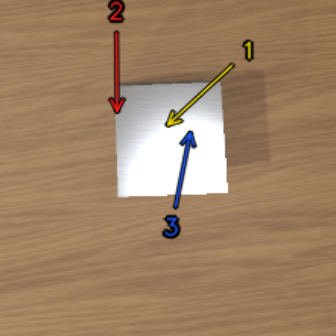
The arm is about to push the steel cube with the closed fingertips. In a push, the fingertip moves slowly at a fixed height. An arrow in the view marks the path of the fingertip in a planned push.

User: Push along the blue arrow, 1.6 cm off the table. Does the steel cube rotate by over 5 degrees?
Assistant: Yes.
